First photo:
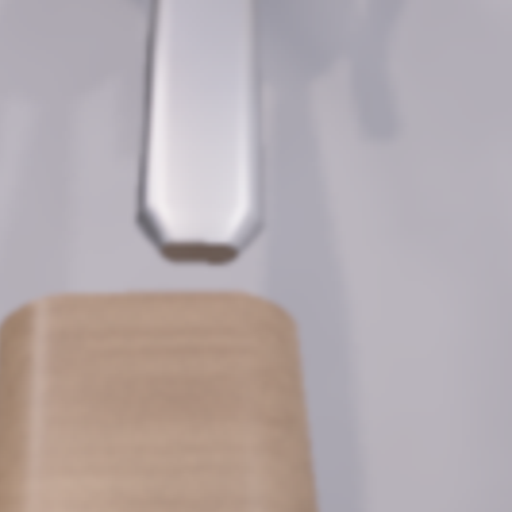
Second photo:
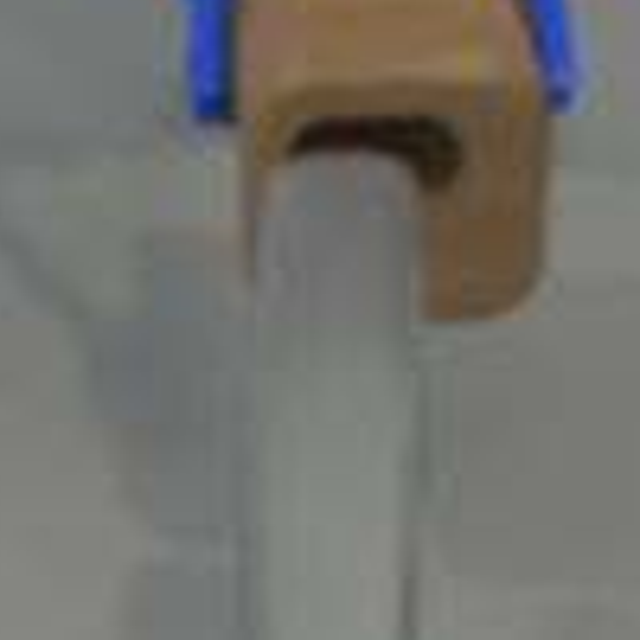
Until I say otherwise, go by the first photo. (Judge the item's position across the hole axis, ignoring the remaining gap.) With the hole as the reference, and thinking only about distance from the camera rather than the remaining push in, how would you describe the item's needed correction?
Further from the camera
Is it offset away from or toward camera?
Toward
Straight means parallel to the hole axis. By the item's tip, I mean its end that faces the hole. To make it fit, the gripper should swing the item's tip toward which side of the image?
Right
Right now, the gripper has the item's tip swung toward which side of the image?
Left
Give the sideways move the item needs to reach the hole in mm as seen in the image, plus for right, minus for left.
-3.8 mm
